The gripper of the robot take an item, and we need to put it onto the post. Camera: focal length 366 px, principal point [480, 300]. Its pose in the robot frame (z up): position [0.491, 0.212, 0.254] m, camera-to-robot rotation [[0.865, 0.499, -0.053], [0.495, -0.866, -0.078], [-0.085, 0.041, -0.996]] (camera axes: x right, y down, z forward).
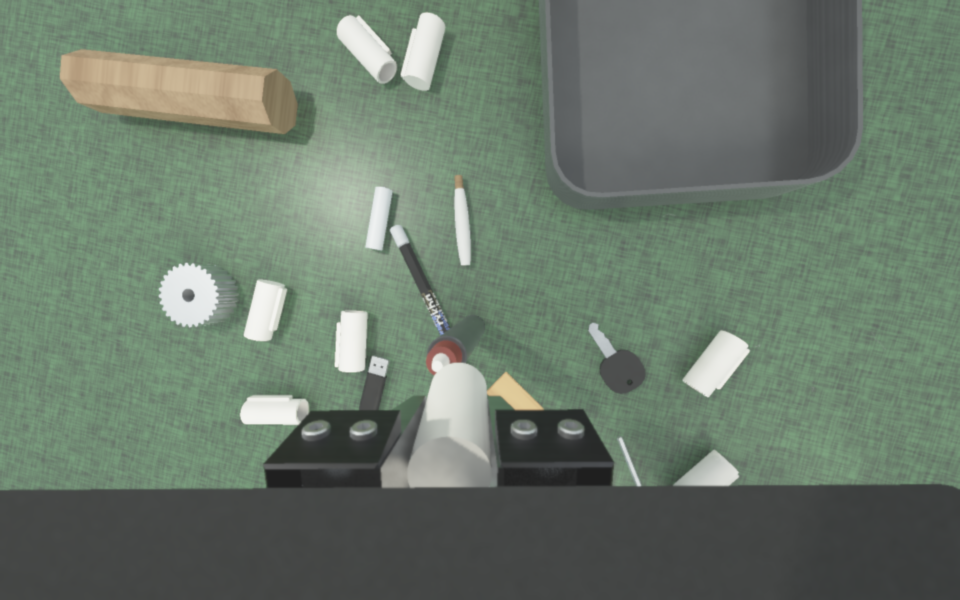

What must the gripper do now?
Tilt the item's tail end 5° to the left and 9° toward the top of the picture, pivoting on its leading end. Shift the item 10.5 mm to the left and 2.8 mm toward the top of the picture. Then slide it straight on.
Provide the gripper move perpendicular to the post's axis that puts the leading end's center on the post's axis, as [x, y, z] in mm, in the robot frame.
[-10.5, -2.8, 0.0]
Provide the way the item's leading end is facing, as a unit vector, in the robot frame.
[-0.16, 0.09, -0.98]
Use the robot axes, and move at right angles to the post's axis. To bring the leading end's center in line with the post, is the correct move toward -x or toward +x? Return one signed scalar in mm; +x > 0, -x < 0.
-10.5
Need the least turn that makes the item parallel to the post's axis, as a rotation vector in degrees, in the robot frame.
[-5, -9, 0]
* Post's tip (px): [437, 366]
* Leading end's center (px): [458, 388]
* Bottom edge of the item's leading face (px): [459, 413]
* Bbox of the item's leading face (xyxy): [431, 362, 486, 413]
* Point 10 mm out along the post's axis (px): [431, 373]
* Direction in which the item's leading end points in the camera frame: [-0.01, -0.20, 0.98]
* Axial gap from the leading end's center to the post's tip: 17.6 mm
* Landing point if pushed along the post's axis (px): [465, 374]
